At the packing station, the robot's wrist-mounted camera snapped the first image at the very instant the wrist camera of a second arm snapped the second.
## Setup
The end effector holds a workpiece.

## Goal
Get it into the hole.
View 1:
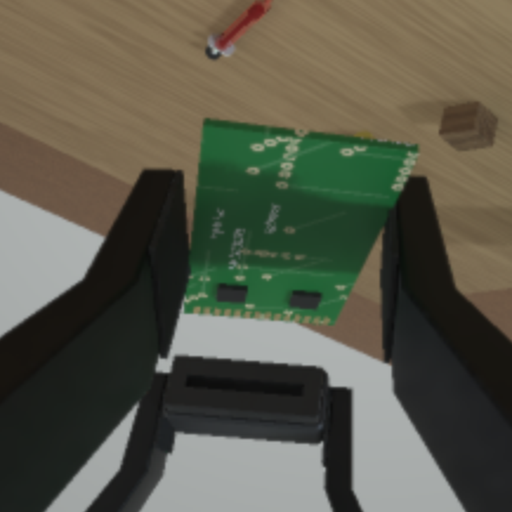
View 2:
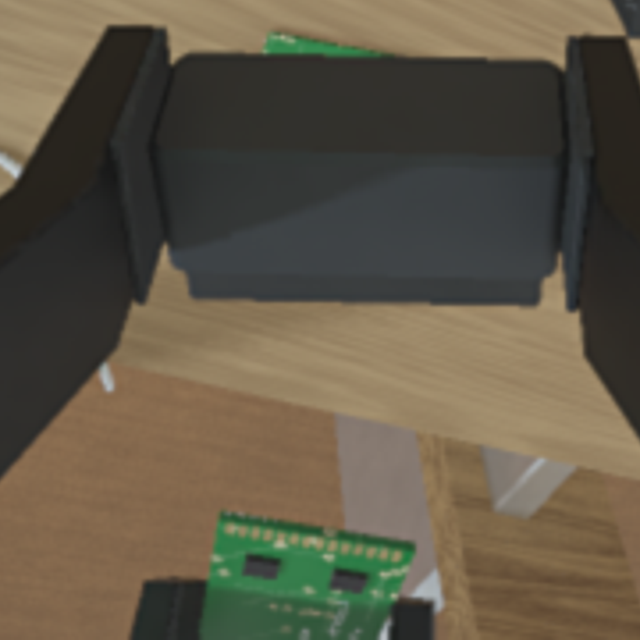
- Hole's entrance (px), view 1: [244, 385]
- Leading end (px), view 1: [260, 315]
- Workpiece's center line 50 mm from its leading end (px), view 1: [296, 193]
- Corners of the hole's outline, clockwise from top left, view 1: [187, 374], [304, 384], [302, 396], [184, 386]
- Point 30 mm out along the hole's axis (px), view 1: [234, 352]
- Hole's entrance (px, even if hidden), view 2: [369, 257]
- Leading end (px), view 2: [317, 531]
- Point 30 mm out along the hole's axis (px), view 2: [373, 393]
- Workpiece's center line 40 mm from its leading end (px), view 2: [290, 626]
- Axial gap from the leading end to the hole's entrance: 64.6 mm
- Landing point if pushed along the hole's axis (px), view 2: [293, 270]
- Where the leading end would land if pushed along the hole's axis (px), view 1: [276, 396]
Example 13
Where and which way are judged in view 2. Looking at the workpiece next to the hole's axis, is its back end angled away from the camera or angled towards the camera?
Away
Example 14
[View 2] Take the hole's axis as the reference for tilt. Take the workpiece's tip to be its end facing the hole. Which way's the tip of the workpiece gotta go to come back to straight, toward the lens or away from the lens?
Away
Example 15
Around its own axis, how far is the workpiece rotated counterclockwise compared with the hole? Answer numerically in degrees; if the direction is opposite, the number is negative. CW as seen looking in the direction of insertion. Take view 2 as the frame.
3
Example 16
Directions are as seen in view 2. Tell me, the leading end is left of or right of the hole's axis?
Left
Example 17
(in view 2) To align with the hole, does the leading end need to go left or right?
Right
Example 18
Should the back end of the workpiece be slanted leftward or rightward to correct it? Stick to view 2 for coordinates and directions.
It should be slanted rightward.
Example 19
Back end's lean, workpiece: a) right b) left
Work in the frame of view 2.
b
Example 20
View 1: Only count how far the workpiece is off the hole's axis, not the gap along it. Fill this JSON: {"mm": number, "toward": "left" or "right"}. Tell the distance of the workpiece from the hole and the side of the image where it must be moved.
{"mm": 8.9, "toward": "left"}
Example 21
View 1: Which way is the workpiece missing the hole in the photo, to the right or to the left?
It's missing it to the right.
